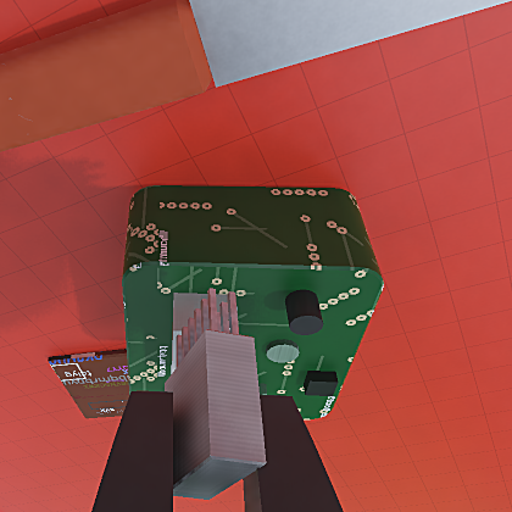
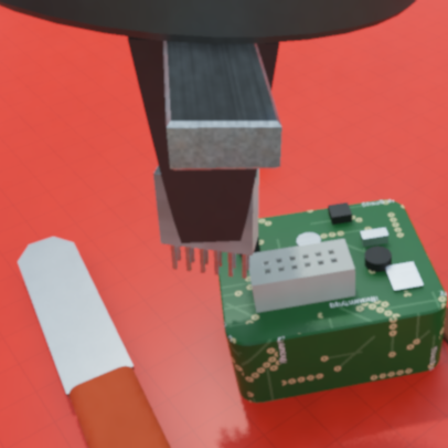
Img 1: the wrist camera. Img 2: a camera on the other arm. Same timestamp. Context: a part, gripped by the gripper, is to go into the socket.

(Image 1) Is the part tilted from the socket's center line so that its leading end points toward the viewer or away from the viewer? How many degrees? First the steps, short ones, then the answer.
If it were straight, the part would be seen about 53° from end-on
It's seen about 61° from end-on
Its back end leans 61 - 53 = 8° away from the viewer, so its leading end points toward the viewer
So: toward, 8°
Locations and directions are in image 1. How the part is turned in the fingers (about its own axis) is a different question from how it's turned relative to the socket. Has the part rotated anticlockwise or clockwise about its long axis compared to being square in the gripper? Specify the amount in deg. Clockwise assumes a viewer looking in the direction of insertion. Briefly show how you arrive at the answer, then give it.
Across its leading end, its midline runs from (191,314) to (215,318)
Square in the fingers, that would run from (191,315) to (216,316)
So it's rolled about 16° clockwise
So: clockwise, 16°
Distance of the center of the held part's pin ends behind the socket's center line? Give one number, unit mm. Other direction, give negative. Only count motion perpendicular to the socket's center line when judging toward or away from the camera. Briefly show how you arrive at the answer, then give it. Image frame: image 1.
Image 1: leading end at (203,316), socket at (202,369)
Image 2: leading end at (211,268), socket at (299,261)
Let g be the gap along the axis, d the offset away from image 1's camera, and s the offset to the right in image 1
s ≈ 0.6 mm
In image 1 it looks -9.3 mm out along the axis: 0.85 g + 0.53 d = -9.3
In image 2 it looks -22.3 mm across the axis (right is positive): 0.99 d - 0.17 s = -22.3
Solving: g = 3.0 mm, d = -22.4 mm
So: -22.4
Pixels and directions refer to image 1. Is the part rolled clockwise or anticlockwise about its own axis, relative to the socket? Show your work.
Across its leading end, its midline runs from (191,314) to (215,318)
Matched to the socket, that would run from (191,315) to (216,316)
So it's rolled about 16° clockwise
So: clockwise
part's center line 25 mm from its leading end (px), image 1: (209,460)
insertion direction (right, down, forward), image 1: [0.08, -0.69, 0.72]
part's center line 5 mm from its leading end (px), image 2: (210,252)
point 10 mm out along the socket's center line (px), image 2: (296,230)
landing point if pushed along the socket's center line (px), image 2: (213,277)
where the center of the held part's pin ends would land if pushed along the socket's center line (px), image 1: (203,302)
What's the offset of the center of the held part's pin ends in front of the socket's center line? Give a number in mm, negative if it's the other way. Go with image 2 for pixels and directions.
1.3
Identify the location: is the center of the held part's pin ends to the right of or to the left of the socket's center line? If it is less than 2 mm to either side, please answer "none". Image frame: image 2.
left
